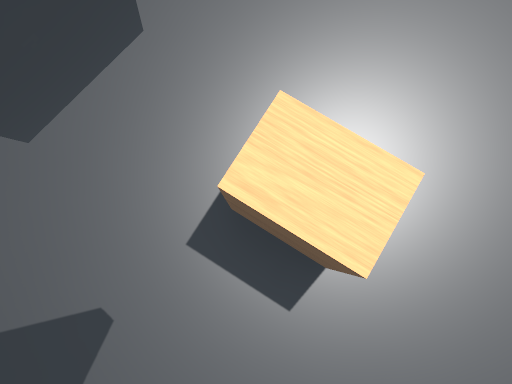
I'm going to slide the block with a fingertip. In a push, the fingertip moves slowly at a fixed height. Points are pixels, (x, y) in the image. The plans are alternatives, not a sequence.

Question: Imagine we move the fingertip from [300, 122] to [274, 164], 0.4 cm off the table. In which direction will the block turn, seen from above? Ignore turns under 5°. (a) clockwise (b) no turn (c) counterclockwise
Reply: c

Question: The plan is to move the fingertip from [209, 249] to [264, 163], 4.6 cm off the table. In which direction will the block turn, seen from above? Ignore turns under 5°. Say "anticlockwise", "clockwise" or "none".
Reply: clockwise

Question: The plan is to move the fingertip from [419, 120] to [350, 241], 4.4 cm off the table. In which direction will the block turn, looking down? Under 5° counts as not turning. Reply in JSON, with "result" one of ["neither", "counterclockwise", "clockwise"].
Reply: {"result": "clockwise"}
